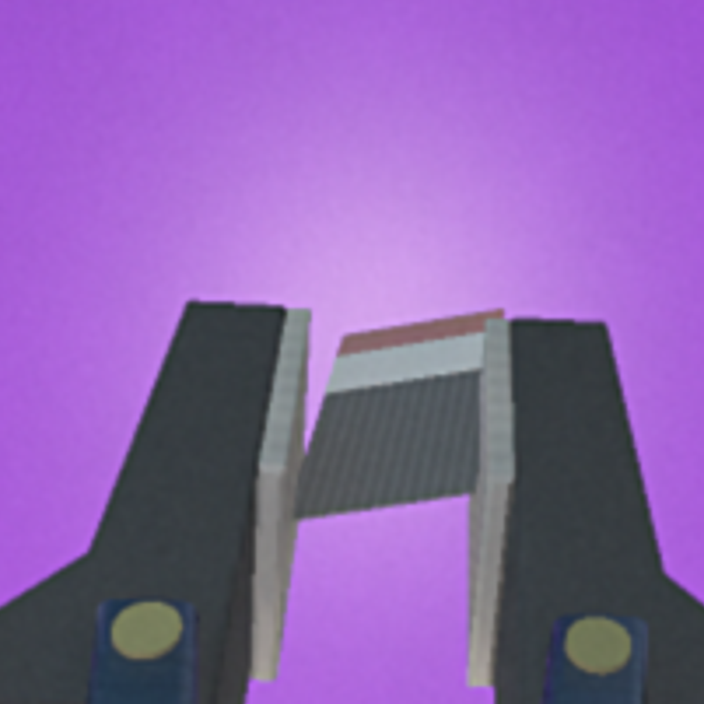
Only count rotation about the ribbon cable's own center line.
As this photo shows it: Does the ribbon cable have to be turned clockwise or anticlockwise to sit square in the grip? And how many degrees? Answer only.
clockwise, 18°
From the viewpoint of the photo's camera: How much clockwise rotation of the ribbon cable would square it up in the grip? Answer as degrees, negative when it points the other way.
+18
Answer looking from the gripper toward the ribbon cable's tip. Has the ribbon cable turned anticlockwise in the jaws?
yes
